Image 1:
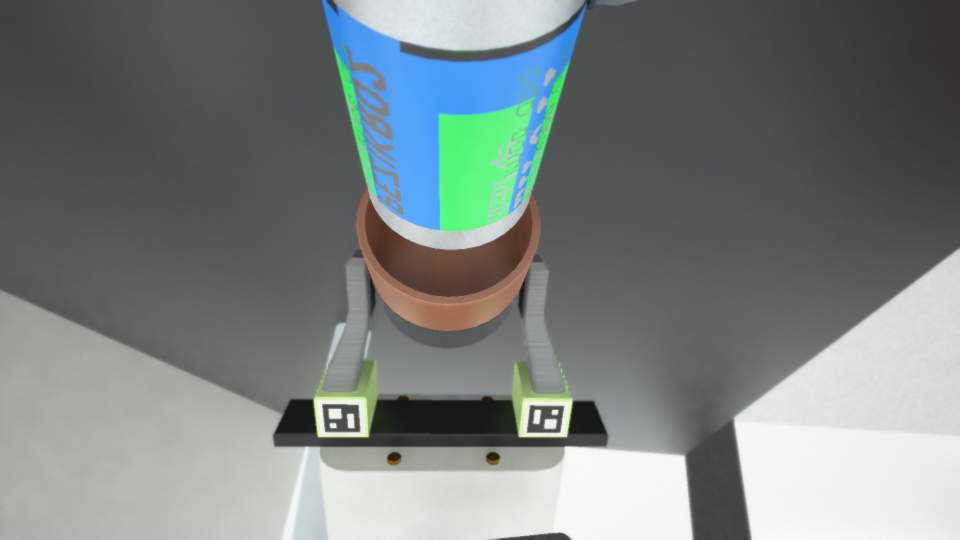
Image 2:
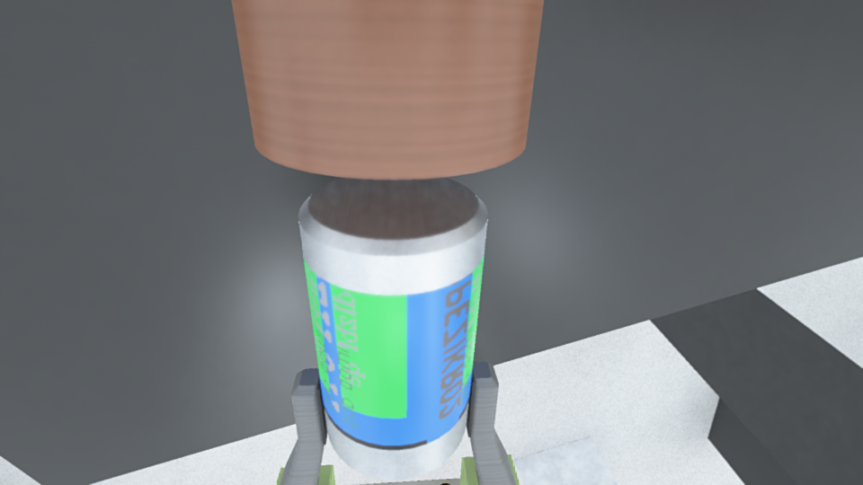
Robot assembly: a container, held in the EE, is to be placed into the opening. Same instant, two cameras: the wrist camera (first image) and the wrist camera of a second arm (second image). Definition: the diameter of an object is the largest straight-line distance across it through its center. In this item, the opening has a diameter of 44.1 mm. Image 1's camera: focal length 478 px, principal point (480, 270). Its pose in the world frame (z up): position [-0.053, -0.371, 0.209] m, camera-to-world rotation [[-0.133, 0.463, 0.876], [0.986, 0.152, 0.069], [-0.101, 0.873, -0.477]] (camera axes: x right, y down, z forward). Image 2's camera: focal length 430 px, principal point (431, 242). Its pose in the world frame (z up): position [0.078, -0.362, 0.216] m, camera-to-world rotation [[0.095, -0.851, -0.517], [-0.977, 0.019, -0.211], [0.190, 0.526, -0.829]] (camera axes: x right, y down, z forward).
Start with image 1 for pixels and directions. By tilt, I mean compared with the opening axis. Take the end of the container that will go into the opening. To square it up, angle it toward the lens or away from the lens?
Away from the lens
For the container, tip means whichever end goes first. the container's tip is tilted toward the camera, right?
yes
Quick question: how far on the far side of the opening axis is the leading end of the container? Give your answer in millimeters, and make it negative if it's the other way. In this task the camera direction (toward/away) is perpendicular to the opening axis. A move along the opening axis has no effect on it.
2.4
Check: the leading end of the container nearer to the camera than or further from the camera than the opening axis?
Further
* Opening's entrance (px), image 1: (449, 218)
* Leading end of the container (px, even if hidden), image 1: (450, 182)
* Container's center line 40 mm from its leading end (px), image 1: (454, 38)
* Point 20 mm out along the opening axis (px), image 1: (450, 174)
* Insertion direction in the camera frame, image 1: [-0.07, 0.39, 0.92]
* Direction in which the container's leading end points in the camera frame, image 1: [-0.07, 0.43, 0.90]
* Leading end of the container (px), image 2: (394, 199)
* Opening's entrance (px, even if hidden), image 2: (393, 138)
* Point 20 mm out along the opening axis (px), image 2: (395, 234)
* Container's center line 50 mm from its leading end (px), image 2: (397, 374)
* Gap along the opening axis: 13.1 mm
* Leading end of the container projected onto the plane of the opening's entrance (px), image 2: (393, 135)
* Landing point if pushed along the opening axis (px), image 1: (449, 210)
